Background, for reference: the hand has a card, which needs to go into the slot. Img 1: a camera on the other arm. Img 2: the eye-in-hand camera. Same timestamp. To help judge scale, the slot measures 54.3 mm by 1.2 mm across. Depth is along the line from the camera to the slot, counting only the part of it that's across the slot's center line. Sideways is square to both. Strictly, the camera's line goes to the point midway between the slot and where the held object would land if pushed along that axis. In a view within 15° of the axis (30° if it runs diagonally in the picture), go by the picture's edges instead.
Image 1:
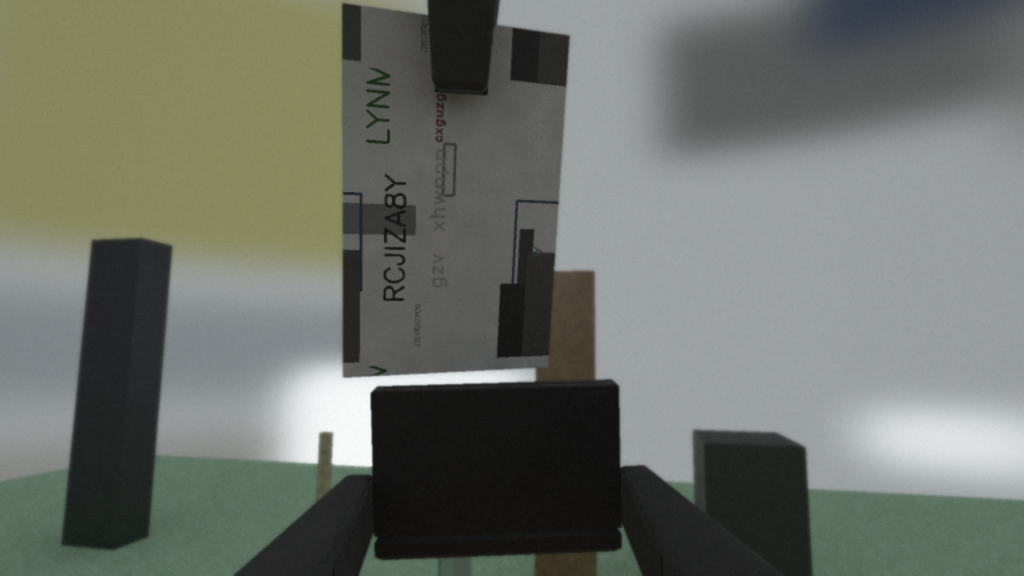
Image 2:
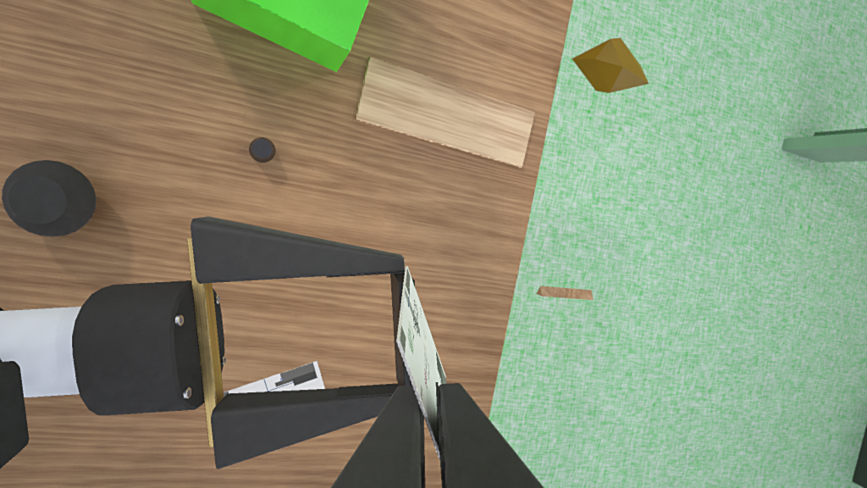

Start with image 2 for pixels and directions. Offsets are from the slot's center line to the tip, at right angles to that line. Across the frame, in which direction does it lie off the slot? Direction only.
right
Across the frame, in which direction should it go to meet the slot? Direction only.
left
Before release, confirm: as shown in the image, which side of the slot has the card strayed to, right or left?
Right
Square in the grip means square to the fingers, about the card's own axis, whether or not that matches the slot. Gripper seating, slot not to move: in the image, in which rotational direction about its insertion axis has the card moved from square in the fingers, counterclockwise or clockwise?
Counterclockwise
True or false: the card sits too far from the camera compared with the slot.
False
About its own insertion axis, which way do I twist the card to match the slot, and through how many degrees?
Clockwise, through 16 degrees.
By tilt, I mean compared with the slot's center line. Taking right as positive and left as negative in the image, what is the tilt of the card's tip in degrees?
10°
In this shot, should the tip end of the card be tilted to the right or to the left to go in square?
It should be tilted to the left.
